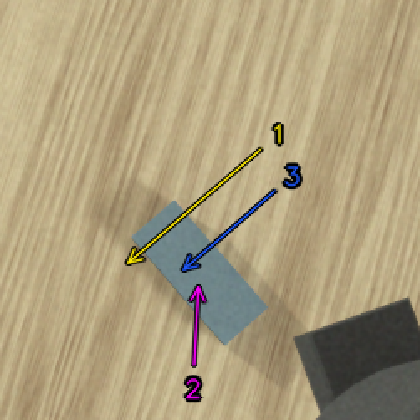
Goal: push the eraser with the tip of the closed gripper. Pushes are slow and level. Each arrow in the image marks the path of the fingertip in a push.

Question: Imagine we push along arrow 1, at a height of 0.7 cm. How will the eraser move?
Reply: It slides, and turns counterclockwise by about 55° (seen from above).
